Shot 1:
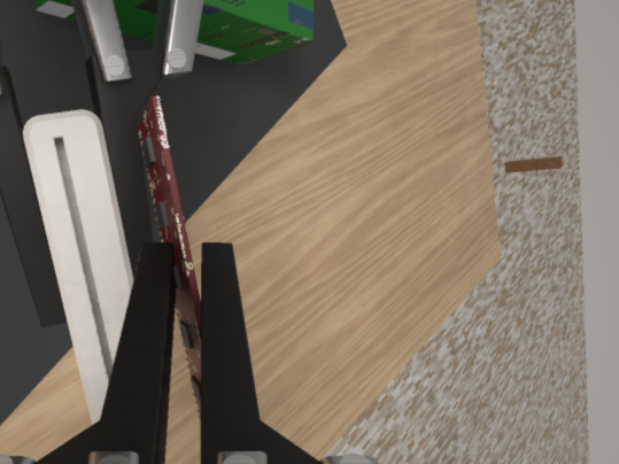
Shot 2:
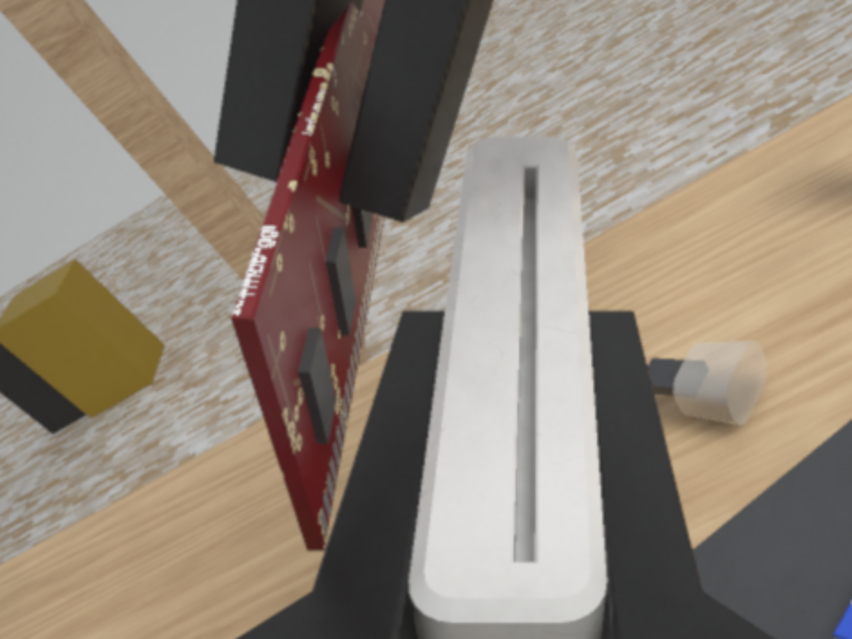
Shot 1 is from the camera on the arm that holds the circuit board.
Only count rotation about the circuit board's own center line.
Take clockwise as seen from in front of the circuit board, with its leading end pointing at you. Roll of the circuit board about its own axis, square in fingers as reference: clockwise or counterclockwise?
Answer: Clockwise

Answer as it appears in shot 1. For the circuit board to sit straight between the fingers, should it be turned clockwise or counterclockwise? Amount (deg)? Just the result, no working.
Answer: 12° clockwise

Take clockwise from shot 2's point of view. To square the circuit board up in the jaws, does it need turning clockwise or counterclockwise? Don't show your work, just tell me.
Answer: Clockwise
